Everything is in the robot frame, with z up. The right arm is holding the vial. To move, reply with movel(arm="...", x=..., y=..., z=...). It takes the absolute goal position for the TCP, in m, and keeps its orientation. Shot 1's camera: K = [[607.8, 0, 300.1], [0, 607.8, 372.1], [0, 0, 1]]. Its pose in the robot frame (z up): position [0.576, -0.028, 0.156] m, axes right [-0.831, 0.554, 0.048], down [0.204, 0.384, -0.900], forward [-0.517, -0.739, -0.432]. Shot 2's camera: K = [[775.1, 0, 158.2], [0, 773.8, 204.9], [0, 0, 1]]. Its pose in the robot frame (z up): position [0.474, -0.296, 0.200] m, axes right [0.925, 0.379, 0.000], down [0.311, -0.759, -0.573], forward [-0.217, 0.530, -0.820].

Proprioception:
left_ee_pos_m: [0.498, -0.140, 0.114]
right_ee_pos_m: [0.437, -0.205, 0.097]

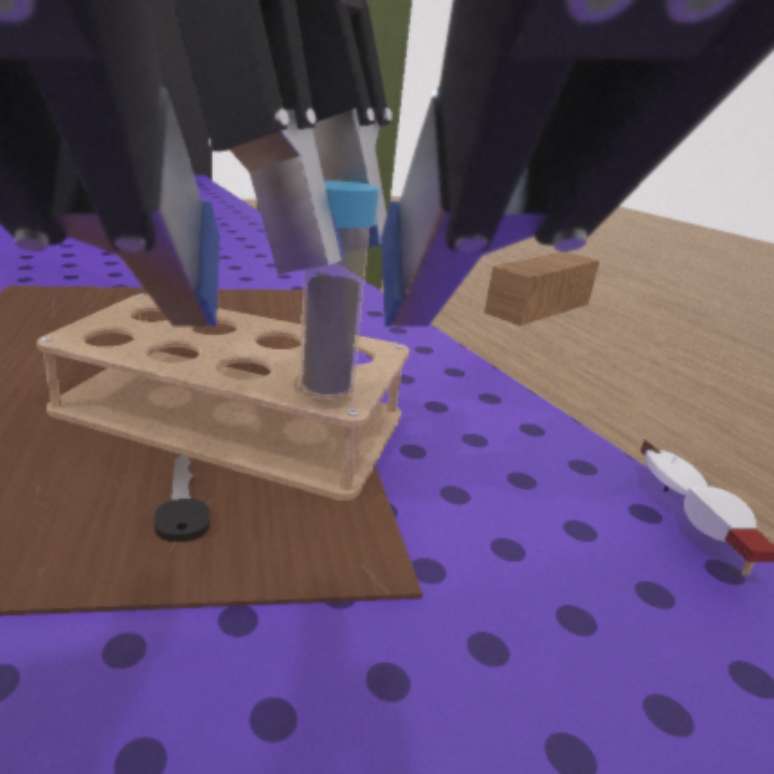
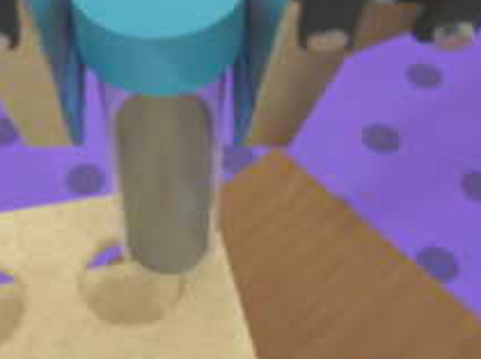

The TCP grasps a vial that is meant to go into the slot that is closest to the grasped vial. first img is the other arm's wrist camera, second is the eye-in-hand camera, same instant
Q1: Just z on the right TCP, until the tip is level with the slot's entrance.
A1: movel(arm="right", x=0.437, y=-0.205, z=0.092)
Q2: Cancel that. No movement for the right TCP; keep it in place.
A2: movel(arm="right", x=0.437, y=-0.205, z=0.097)
